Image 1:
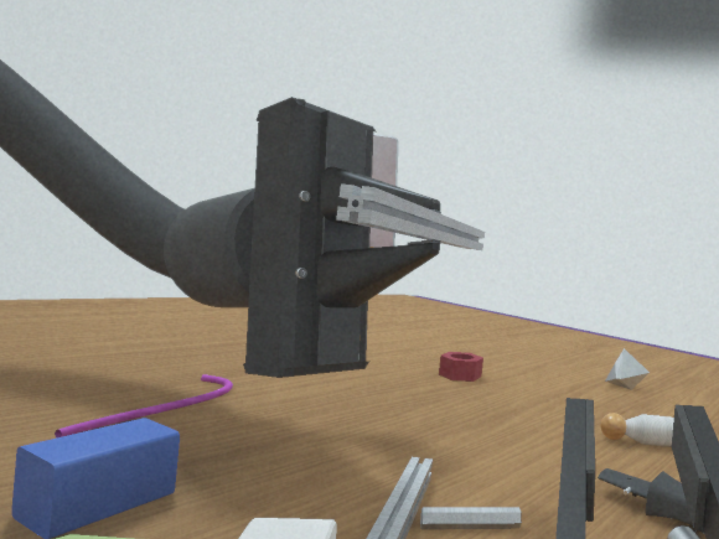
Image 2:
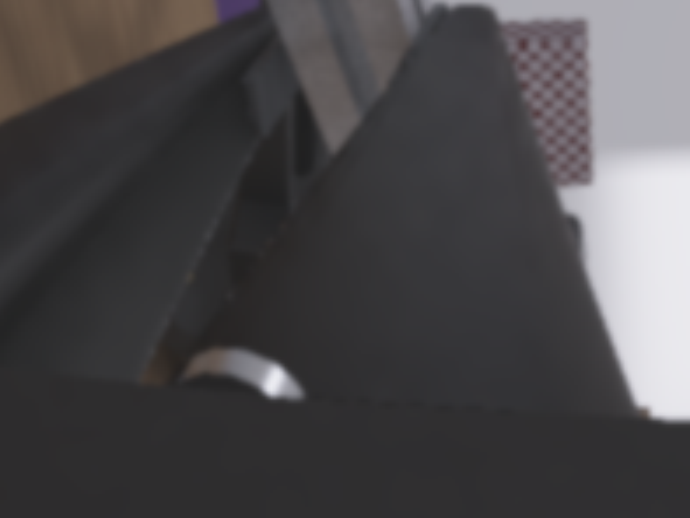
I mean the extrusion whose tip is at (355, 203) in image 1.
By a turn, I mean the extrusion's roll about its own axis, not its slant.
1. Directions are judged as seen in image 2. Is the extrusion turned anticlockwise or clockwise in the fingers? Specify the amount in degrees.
7.5° anticlockwise

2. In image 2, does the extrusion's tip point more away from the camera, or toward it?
away

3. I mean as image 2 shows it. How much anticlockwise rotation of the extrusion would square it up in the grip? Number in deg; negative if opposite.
-7.5
